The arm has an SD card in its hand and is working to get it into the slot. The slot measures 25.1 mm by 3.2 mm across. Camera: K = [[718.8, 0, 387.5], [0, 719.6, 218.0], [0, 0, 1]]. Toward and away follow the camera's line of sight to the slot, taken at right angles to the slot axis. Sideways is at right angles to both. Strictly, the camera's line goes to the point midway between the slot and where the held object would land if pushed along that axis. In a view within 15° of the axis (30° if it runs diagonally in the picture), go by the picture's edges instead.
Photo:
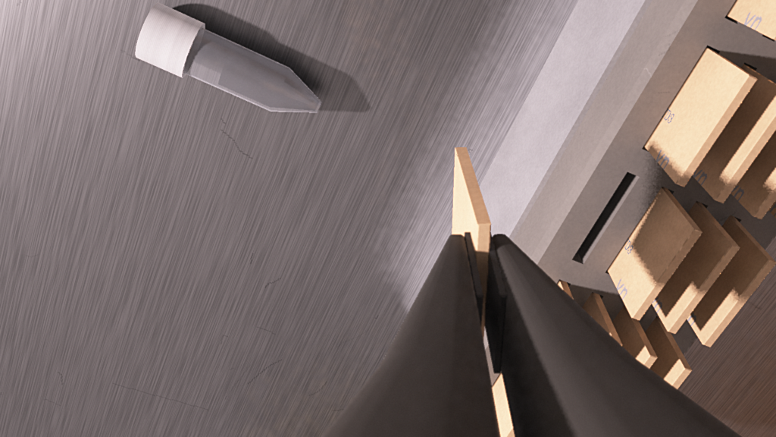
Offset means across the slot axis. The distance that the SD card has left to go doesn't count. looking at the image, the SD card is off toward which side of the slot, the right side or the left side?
the left side

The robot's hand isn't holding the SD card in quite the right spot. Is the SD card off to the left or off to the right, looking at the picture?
It's off to the left.

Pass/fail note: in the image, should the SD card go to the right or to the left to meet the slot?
To the right

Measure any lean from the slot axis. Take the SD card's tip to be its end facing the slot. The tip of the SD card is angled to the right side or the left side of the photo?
It is angled to the left side.

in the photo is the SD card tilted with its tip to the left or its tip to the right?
left

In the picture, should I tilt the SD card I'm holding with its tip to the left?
No

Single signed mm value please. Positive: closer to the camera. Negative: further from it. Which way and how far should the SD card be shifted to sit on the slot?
-29.1

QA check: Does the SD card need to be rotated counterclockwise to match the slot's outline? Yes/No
No

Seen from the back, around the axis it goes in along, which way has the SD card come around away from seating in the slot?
Counterclockwise

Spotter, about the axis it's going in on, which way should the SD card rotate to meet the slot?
Clockwise
